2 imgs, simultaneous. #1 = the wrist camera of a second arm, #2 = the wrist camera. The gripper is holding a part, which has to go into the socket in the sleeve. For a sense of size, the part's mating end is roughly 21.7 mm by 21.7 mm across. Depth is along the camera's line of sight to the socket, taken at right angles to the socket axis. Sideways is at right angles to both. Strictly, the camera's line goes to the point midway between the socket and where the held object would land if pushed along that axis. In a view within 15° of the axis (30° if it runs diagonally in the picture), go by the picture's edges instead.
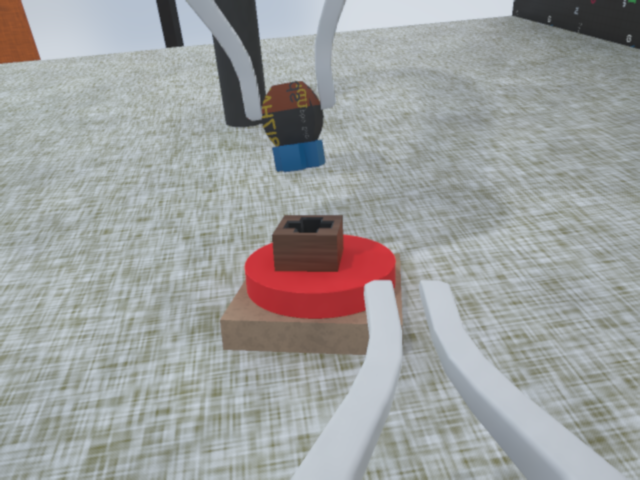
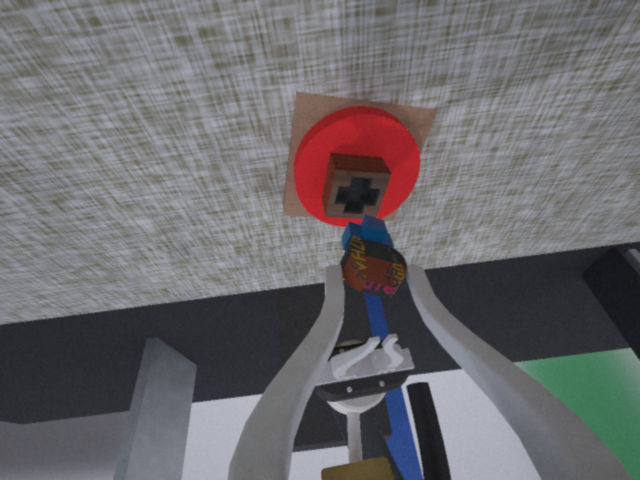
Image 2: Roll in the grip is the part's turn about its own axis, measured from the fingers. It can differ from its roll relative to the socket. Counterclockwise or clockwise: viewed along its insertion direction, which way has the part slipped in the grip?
It has slipped clockwise in the grip.
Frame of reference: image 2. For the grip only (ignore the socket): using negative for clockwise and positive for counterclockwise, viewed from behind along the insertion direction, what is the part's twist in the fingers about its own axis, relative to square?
-18°
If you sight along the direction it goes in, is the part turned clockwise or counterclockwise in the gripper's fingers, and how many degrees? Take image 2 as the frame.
Clockwise, 18 degrees
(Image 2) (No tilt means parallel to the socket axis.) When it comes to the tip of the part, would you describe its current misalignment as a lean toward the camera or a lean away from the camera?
Away
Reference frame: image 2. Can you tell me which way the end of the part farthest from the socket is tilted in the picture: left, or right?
Left
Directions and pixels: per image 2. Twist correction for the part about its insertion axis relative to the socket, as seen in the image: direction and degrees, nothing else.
counterclockwise 10°
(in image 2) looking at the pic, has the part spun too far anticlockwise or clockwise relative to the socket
clockwise
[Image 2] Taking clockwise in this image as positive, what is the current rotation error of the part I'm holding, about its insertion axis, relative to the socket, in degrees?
+10°
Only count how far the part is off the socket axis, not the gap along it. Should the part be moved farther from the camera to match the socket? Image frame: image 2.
No
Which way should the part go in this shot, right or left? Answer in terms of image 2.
It should go right.
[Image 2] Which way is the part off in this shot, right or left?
It's off to the left.
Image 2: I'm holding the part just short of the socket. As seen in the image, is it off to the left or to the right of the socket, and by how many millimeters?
To the left, 3 mm
